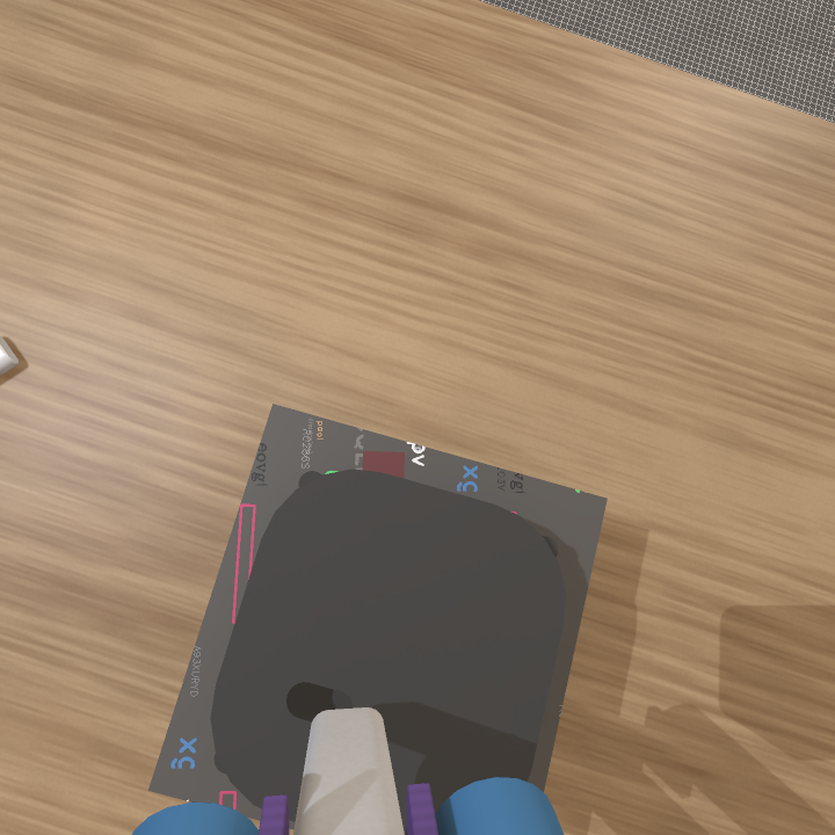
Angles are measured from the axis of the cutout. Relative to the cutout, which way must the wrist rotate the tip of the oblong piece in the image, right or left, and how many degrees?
Right, 2.5 degrees
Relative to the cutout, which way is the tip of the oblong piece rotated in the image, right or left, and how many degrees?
Left, 2.5 degrees
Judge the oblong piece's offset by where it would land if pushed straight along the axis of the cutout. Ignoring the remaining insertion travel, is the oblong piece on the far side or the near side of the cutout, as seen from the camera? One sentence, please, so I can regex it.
It is on the near side.
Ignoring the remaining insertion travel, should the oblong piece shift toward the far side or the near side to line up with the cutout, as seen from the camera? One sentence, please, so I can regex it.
It should shift toward the far side.
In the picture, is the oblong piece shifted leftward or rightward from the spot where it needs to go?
It's shifted rightward.
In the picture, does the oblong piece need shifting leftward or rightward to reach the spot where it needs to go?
It needs shifting leftward.
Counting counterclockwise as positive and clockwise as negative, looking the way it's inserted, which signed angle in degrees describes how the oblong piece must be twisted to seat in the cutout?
-17.1°
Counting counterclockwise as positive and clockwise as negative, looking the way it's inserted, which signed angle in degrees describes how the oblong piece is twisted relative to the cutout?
17.1°
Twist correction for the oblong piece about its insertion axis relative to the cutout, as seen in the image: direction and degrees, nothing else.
clockwise 17.1°
